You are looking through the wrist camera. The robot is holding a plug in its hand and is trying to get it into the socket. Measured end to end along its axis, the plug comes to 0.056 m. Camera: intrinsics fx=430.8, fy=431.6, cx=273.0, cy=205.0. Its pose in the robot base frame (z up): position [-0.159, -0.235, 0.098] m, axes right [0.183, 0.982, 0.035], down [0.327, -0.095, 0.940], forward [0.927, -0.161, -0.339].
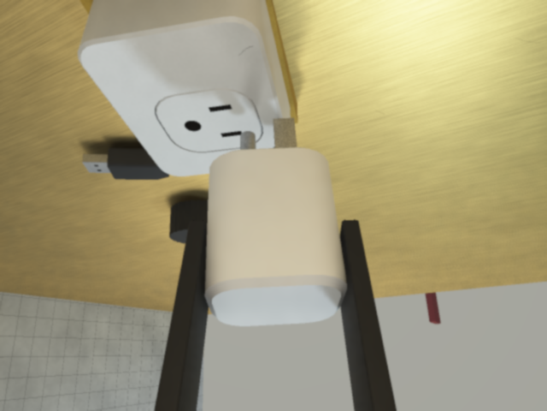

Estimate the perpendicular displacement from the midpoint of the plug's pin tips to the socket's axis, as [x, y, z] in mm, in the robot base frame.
[-2.8, -17.6, -0.5]
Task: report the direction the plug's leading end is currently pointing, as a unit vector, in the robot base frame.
[0.22, -0.06, -0.97]
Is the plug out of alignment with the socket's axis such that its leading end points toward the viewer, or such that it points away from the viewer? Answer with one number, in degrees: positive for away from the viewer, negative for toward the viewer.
4
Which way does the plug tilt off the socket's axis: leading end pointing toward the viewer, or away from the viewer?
Away
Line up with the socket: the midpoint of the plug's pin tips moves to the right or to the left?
Left
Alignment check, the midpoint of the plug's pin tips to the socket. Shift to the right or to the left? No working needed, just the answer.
Left
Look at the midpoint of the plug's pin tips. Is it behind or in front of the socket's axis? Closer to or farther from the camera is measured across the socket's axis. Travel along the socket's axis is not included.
In front
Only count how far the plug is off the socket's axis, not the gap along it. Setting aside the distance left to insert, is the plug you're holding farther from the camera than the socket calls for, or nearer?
Nearer
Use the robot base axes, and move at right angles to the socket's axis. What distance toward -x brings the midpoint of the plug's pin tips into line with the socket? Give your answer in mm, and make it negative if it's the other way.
2.8
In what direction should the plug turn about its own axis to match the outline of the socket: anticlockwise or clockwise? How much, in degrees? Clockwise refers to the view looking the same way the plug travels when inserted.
Anticlockwise, 11°
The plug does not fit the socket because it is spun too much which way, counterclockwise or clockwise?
clockwise
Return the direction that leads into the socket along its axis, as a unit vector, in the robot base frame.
[0.16, 0.00, -0.99]
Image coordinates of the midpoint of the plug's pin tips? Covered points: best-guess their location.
[266, 134]
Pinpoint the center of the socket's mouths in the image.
[210, 123]
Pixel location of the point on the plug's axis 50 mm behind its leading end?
[275, 285]
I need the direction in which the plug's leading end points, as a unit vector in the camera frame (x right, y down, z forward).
[-0.05, -0.84, 0.54]
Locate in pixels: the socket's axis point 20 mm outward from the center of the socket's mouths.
[206, 177]
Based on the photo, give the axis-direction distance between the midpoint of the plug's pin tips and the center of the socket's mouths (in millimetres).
4.6 mm
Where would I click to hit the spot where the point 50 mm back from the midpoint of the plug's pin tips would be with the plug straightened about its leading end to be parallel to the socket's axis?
[266, 290]
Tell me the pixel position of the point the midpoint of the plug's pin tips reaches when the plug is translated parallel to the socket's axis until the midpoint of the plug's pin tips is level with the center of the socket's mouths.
[266, 122]
